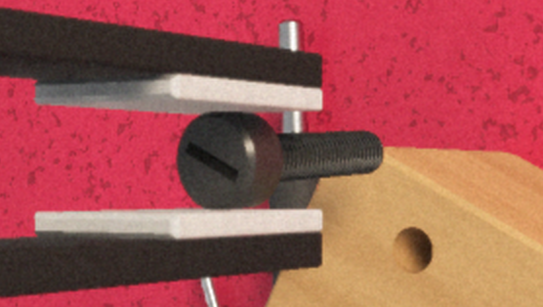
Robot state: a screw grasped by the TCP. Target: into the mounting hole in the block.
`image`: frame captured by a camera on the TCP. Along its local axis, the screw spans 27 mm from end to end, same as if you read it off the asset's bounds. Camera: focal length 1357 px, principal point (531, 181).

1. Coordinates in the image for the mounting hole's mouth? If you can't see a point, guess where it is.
(412, 250)
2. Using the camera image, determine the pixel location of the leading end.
(366, 152)
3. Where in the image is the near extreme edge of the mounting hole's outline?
(433, 250)
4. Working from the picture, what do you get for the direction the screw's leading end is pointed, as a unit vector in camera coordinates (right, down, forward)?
[0.44, -0.05, 0.90]
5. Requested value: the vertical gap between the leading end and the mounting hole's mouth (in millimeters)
9 mm
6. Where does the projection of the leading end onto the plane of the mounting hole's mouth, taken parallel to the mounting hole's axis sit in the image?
(406, 153)
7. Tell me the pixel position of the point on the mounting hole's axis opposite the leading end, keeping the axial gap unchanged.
(373, 254)
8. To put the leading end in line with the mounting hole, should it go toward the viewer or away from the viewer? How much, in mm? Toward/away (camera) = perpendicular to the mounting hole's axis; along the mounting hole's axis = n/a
Toward, 1 mm
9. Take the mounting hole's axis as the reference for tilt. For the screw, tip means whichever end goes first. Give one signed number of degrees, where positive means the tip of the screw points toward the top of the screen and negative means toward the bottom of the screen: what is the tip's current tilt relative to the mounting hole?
3
